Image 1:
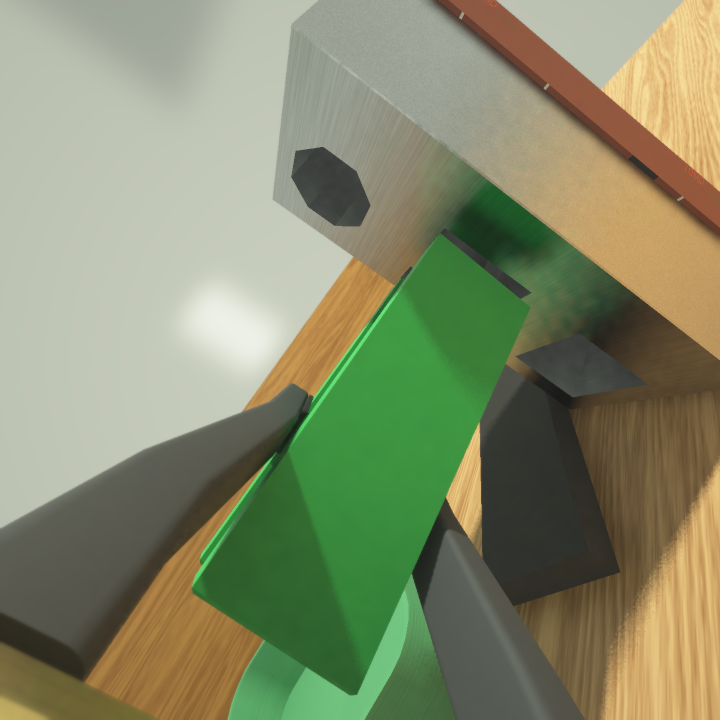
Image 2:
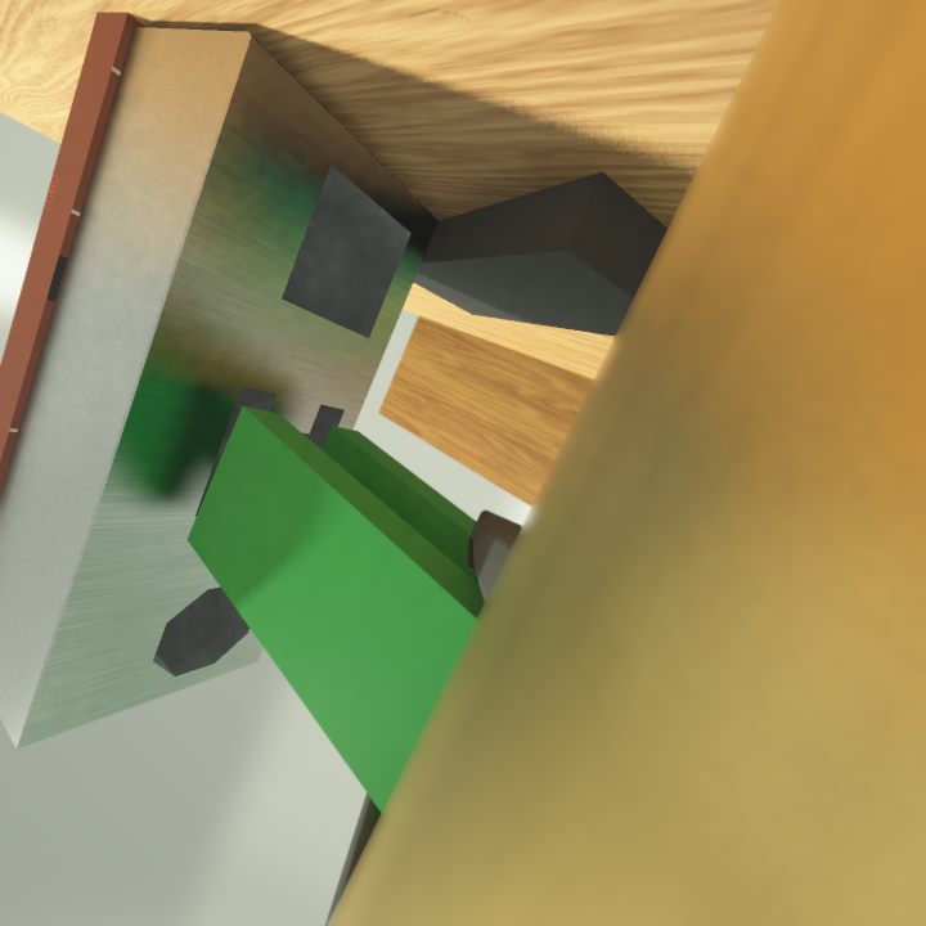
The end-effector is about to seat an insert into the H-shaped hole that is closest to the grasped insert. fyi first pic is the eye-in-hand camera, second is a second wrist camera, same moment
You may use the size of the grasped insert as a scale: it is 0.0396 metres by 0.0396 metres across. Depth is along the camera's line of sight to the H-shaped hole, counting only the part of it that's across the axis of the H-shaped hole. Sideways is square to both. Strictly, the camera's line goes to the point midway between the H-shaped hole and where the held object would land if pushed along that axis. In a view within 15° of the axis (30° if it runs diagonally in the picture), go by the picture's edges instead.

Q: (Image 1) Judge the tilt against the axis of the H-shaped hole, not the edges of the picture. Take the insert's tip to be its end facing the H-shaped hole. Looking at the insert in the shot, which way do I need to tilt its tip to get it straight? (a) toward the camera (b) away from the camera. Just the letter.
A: a
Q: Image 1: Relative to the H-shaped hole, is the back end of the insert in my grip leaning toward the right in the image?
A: No
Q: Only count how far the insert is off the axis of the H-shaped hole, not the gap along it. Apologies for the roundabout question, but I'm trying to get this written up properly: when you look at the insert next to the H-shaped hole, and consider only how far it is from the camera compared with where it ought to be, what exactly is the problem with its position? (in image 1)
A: It's too close to the camera
